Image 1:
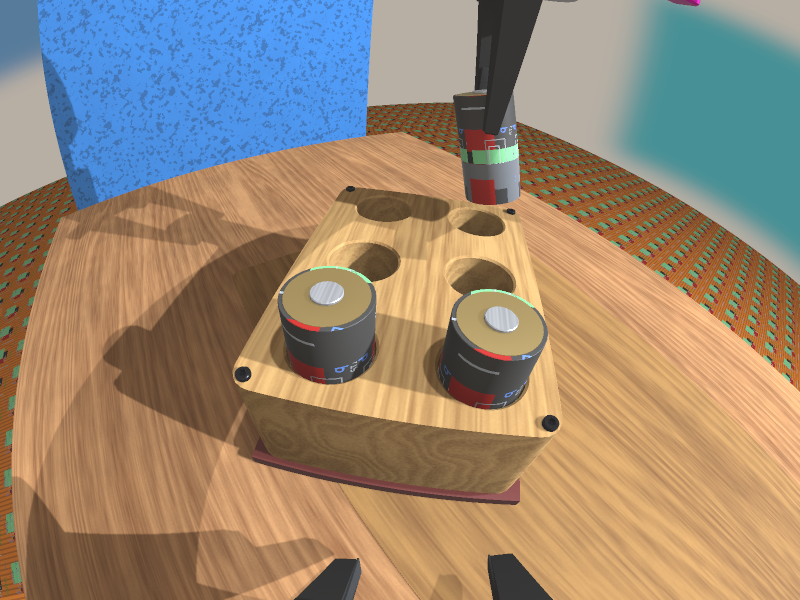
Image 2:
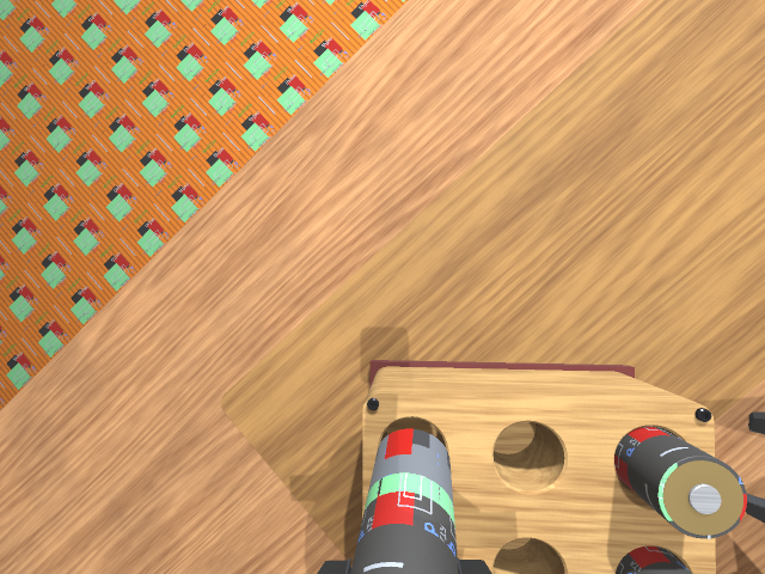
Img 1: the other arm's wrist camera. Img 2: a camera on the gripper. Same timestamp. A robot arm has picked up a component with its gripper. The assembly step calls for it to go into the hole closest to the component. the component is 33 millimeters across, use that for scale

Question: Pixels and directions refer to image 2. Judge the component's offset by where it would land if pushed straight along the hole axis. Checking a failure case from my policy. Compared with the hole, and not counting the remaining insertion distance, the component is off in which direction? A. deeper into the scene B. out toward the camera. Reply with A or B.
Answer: B

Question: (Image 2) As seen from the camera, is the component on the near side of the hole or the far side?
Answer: near

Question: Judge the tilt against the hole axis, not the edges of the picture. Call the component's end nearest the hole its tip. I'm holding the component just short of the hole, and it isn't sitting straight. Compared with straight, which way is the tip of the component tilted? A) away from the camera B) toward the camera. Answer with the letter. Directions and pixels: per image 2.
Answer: B

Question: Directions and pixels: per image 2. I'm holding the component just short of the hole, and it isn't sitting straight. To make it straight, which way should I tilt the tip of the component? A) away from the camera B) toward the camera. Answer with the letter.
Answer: A

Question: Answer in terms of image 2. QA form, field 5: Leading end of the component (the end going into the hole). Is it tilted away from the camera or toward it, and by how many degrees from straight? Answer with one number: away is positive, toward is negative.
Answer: -15°

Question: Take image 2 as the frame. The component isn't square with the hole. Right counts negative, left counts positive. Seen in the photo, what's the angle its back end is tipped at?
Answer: 4°

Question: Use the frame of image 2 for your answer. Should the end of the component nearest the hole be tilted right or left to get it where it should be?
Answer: left

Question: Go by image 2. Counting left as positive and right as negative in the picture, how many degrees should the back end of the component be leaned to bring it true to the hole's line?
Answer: -4°
